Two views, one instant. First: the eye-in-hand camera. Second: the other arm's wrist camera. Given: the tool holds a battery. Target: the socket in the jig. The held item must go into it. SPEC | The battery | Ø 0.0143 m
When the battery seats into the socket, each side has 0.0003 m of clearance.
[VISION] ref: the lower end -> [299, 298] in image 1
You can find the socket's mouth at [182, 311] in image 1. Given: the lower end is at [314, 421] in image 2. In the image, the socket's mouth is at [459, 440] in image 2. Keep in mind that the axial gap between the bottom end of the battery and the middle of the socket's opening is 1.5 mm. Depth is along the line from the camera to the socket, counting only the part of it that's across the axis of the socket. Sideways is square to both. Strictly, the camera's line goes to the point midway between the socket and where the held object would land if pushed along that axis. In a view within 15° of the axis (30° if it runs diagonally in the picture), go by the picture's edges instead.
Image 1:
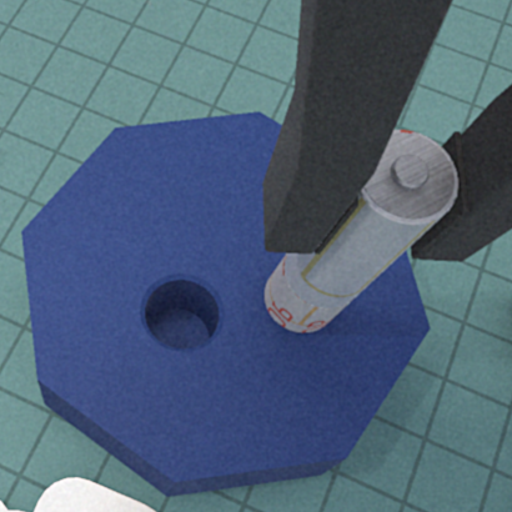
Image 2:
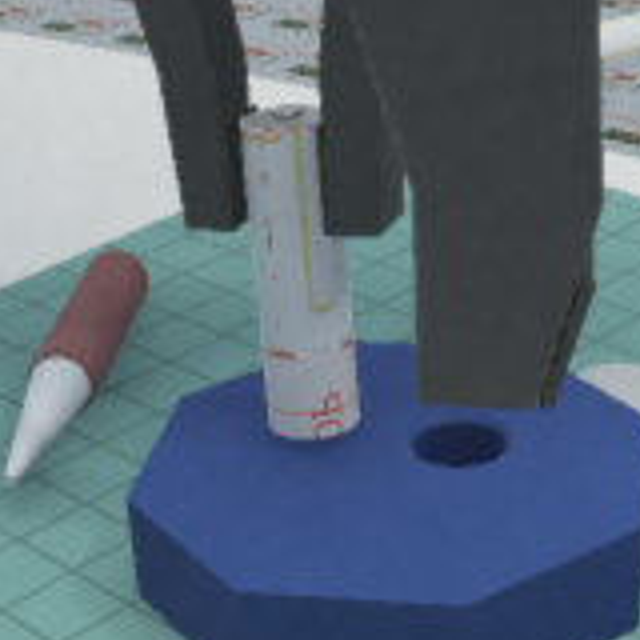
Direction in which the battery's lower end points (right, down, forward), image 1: [-0.05, 0.30, 0.95]
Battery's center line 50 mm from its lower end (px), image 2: [287, 116]
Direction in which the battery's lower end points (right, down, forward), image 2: [0.07, 0.86, 0.50]

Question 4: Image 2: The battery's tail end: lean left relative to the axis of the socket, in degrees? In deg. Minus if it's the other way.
1

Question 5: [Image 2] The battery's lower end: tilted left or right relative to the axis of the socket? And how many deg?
Right, 1°
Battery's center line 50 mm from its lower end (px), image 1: [407, 174]
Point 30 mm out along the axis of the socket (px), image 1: [199, 241]

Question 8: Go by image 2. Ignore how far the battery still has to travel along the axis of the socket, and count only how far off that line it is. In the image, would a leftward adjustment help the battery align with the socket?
No

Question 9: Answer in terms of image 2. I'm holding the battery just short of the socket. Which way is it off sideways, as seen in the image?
Left.
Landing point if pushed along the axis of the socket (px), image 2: [315, 430]
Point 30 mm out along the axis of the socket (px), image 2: [454, 264]

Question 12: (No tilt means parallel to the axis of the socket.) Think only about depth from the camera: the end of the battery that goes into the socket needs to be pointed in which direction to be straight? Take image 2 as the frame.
Away from the camera

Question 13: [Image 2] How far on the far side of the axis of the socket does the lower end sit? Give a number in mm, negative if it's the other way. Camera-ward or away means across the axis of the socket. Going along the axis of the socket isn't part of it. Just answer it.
5.4

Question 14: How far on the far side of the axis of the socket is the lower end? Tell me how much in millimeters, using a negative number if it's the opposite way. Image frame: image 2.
5.4
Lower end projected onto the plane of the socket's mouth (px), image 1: [298, 301]

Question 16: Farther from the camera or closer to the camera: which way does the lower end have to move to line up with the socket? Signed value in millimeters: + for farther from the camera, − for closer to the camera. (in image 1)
-11.7
